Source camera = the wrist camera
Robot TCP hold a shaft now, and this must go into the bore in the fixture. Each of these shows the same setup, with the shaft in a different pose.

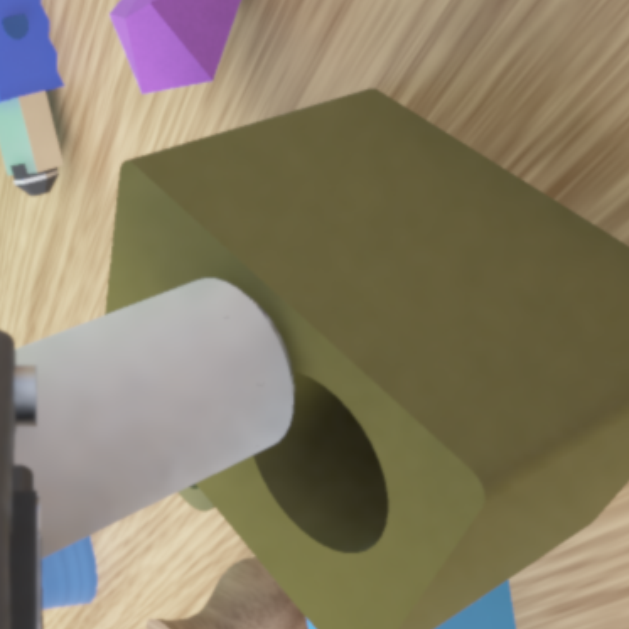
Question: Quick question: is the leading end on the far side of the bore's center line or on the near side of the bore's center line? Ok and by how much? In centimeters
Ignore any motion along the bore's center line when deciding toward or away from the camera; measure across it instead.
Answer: 0.32 cm to the far side
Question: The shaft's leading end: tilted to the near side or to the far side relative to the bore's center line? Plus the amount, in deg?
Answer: 0 deg
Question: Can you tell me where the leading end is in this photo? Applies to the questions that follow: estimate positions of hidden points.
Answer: (241, 358)

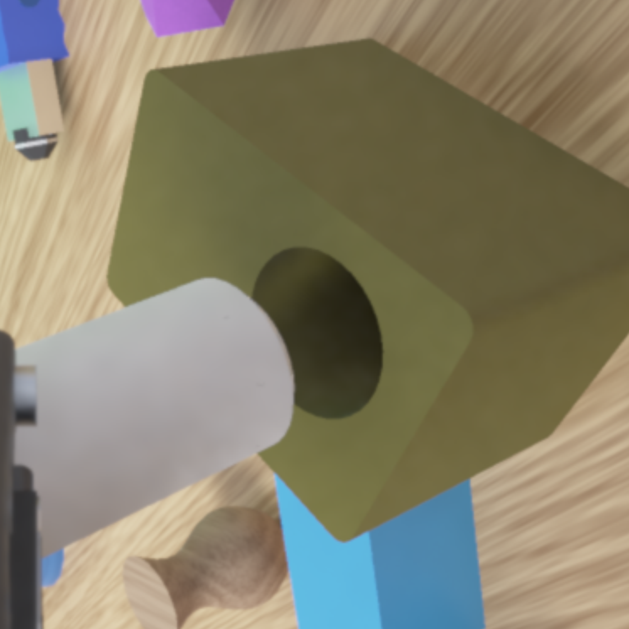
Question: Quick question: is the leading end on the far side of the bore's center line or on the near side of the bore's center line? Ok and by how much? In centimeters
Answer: 0.01 cm to the far side
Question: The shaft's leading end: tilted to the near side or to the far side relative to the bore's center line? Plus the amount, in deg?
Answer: 4 deg to the near side
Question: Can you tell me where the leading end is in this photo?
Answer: (241, 358)

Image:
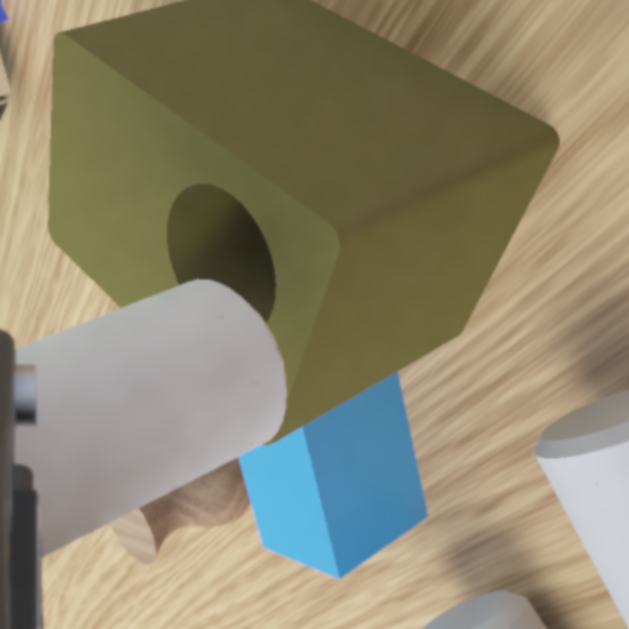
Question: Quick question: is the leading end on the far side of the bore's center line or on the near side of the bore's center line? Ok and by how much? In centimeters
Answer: 1.16 cm to the near side
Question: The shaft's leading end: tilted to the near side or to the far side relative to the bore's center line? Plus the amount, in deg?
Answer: 1 deg to the far side
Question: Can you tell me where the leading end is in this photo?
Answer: (233, 358)

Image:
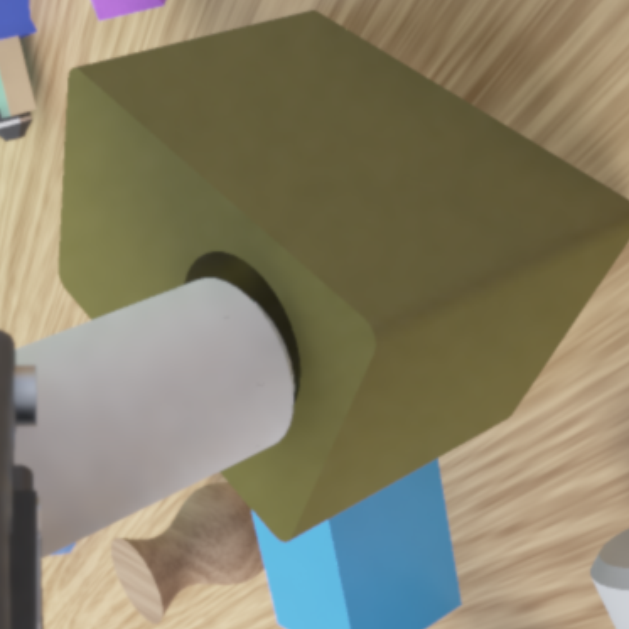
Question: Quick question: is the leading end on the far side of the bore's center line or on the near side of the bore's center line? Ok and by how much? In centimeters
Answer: 0.27 cm to the near side
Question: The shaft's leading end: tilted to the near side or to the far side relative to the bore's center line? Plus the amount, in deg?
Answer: 0 deg
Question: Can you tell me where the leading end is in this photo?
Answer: (241, 358)

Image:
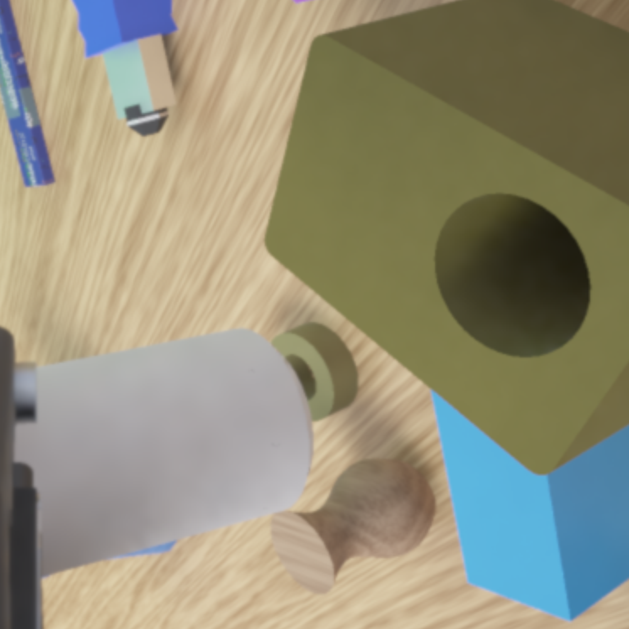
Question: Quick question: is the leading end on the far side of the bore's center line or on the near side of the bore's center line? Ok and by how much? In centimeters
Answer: 0.41 cm to the far side
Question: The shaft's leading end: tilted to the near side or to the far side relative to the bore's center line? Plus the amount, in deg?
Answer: 3 deg to the near side
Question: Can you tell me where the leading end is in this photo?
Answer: (267, 416)

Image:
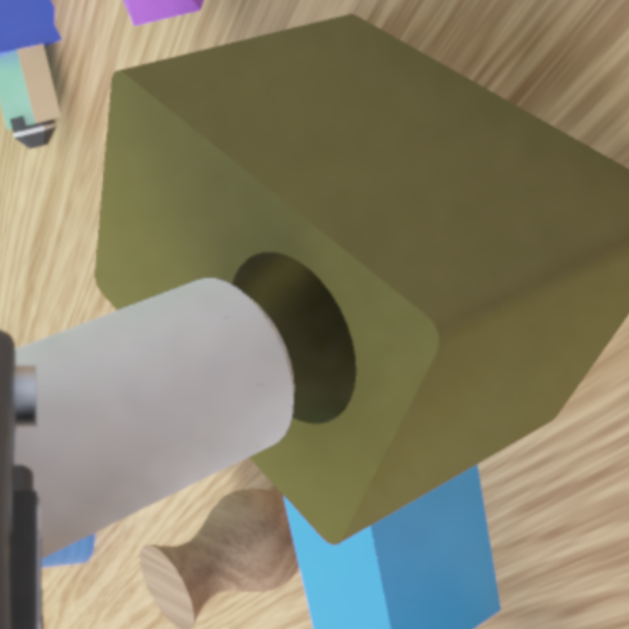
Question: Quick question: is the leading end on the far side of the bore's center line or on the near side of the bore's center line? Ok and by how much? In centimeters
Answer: 0.00 cm
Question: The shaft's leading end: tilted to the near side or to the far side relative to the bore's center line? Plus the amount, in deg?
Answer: 0 deg
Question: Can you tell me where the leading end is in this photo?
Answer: (241, 358)
